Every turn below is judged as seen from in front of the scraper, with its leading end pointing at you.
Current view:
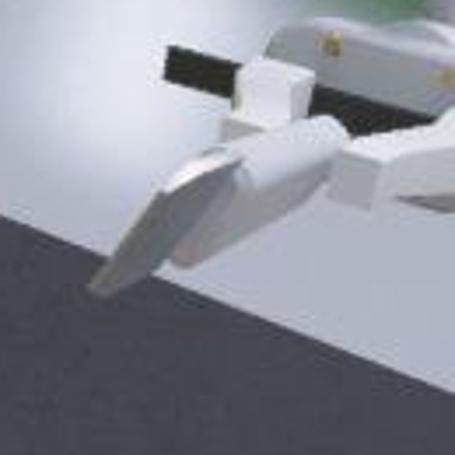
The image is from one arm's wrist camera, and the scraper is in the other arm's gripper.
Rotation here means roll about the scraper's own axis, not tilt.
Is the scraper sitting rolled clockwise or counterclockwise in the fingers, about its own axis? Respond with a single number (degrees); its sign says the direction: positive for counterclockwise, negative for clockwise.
-28.1
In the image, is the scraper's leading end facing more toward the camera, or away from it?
toward
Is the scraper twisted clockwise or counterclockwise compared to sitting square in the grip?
clockwise
